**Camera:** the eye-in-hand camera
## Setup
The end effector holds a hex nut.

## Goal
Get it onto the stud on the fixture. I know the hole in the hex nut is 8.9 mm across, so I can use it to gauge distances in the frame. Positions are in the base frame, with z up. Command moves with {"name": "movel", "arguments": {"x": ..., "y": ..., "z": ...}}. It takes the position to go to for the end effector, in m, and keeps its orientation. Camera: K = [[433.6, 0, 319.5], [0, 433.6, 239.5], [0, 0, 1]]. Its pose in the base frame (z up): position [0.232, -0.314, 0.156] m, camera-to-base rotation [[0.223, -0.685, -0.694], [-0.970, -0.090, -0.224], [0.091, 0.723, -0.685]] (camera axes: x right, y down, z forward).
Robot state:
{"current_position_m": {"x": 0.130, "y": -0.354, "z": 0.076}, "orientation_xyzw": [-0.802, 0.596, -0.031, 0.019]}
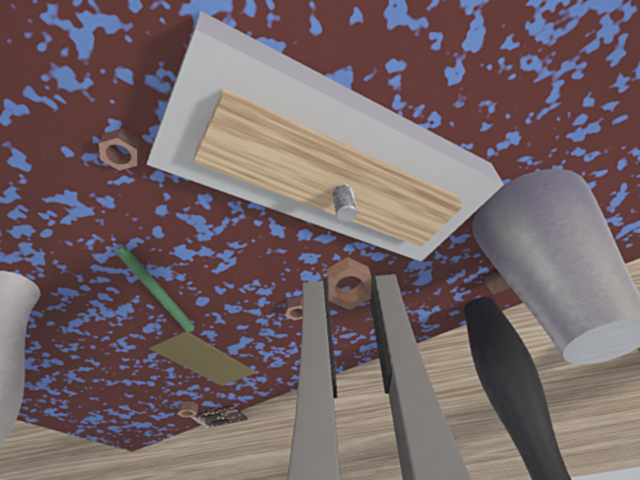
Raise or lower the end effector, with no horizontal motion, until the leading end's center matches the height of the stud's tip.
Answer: {"name": "movel", "arguments": {"x": 0.130, "y": -0.354, "z": 0.047}}
